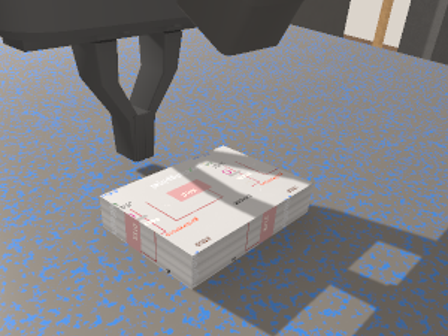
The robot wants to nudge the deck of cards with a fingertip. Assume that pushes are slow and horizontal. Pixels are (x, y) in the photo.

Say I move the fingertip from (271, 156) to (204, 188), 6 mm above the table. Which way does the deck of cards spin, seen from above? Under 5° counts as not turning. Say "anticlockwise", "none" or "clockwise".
anticlockwise
